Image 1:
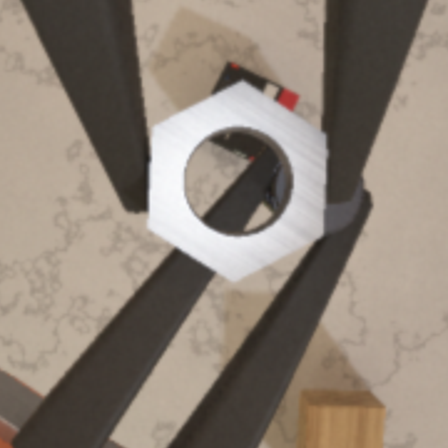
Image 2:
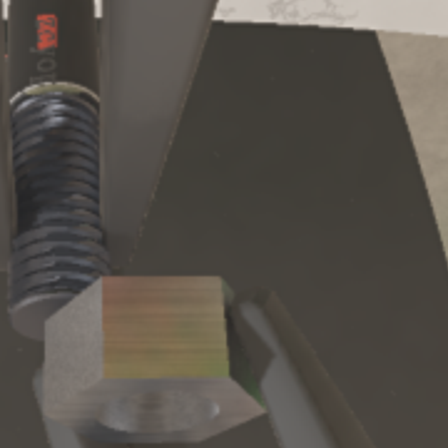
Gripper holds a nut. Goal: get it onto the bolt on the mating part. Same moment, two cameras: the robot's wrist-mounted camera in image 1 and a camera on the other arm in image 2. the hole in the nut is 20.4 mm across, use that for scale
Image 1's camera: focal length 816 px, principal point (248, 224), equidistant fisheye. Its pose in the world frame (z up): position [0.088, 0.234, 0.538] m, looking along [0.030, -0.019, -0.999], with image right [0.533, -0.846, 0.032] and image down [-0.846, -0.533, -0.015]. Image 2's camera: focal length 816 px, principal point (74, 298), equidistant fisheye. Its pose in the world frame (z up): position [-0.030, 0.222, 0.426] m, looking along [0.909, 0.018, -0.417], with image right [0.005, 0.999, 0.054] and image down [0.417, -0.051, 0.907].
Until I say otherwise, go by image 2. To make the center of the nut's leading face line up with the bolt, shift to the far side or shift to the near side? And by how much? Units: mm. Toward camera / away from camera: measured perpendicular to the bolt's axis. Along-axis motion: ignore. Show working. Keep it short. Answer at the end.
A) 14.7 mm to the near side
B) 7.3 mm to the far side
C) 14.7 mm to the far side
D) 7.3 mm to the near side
Leading end at (152, 319), bolt at (61, 320)
Gap along the axis ≈ 4.6 mm
Pushed straight on, it lands at (150, 296)
Its miss has a component of 19.0 px to the near side
Scale that way ≈ 2.61 px/mm
Offset = 19.0 / 2.61 = 7.3 mm
=> B

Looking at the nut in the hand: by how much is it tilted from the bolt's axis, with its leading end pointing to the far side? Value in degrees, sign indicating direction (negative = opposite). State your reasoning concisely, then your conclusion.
Leading end at (152, 319)
10 mm back along its center line: (155, 374)
If it were straight, that would be at (157, 373)
The difference has a component of 0.5 px to the far side
At about 2.36 px/mm, that's 0.5 / 2.36 = 0.2 mm
Its back end leans asin(0.2 / 10) = 1° that way, so its leading end points to the near side
=> -1

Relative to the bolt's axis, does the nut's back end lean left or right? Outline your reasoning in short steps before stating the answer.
Leading end at (152, 319)
10 mm back along its center line: (155, 374)
If it were straight, that would be at (157, 373)
The difference has a component of 2.1 px left
At about 5.99 px/mm, that's 2.1 / 5.99 = 0.4 mm
Its back end leans asin(0.4 / 10) = 2° that way, so its leading end points right
=> left
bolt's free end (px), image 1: (319, 189)
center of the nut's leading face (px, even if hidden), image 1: (235, 181)
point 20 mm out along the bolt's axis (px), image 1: (329, 190)
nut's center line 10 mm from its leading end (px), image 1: (236, 181)
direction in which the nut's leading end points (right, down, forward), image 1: [-0.05, -0.05, 1.00]
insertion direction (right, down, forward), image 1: [-0.01, -0.05, 1.00]
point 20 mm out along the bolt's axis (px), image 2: (64, 424)
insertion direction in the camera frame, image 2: [-0.04, -0.88, 0.48]
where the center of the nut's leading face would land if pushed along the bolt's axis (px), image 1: (235, 181)
